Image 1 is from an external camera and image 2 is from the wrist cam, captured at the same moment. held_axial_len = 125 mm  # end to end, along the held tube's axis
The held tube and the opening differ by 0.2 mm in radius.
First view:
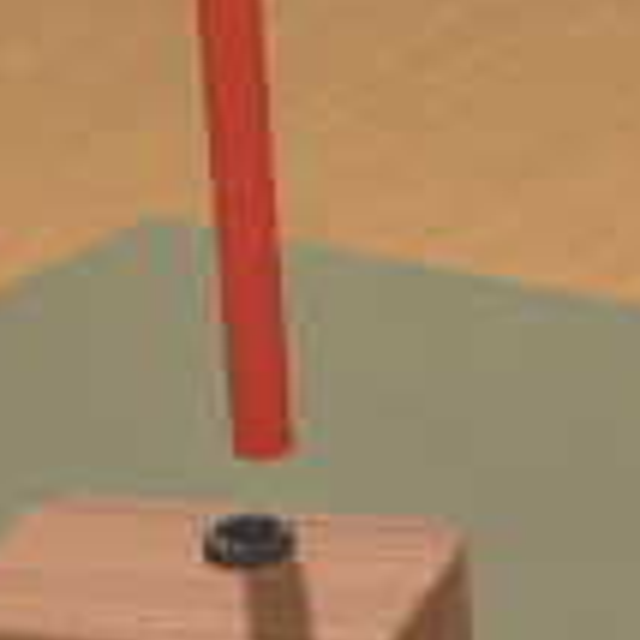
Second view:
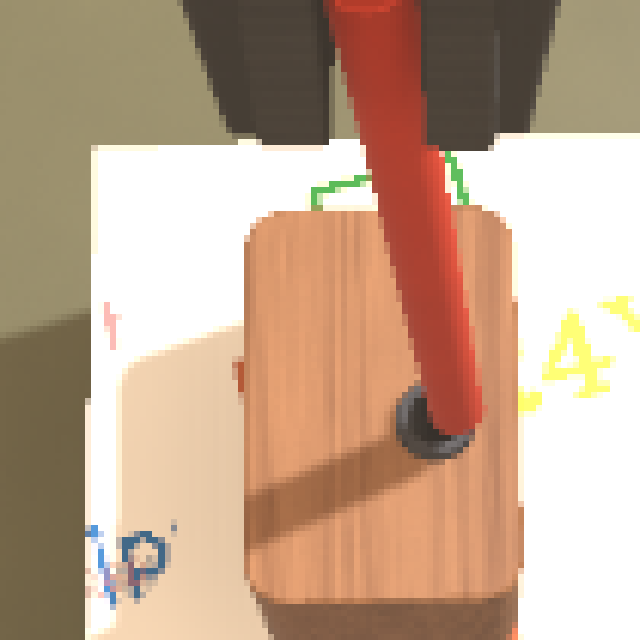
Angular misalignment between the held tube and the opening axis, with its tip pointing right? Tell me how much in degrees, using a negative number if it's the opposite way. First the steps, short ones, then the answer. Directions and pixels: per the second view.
Tip at (455, 409)
50 mm back along its center line: (431, 286)
If it were straight, that would be at (453, 266)
The difference has a component of 22.7 px left
At about 10.02 px/mm, that's 22.7 / 10.02 = 2.3 mm
Its top leans asin(2.3 / 50) = 3° that way, so its tip points right
Answer: +3
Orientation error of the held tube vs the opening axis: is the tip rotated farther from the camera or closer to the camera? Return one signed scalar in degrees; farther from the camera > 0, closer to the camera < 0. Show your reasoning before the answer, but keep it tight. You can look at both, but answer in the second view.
If it were straight, the held tube would be seen about 17° from end-on
It's seen about 15° from end-on
Its top leans 17 - 15 = 2° closer to the camera, so its tip points farther from the camera
Answer: +2
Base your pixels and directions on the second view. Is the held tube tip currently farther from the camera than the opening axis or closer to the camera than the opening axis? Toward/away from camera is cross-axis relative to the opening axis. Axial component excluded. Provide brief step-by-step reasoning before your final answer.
The second view: tip at (455, 409), opening at (435, 417)
The first view: tip at (262, 447), opening at (247, 530)
Let g be the gap along the axis, d the offset away from the second view's camera, and s the offset to the right in the second view
s ≈ 2.5 mm
In the second view it looks 0.8 mm out along the axis: 0.29 g + 0.96 d - 0.01 s = 0.8
In the first view it looks 8.8 mm out along the axis: 0.91 g + 0.16 d + 0.38 s = 8.8
Solving: g = 9.0 mm, d = -1.8 mm
Answer: closer
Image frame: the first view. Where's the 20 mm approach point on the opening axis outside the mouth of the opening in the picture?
(229, 360)
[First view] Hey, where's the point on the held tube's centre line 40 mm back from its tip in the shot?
(236, 97)
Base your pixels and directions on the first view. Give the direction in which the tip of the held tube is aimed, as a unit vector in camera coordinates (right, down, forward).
[0.06, 0.84, 0.53]
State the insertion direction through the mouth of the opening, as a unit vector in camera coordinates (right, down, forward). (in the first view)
[0.09, 0.87, 0.49]
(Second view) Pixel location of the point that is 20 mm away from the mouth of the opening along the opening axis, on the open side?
(433, 368)
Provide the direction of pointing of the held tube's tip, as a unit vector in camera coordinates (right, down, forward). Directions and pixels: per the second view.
[0.08, 0.11, 0.99]
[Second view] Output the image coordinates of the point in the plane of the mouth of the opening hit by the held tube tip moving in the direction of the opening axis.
(456, 430)
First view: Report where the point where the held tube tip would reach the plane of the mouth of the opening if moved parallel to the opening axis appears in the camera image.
(270, 521)
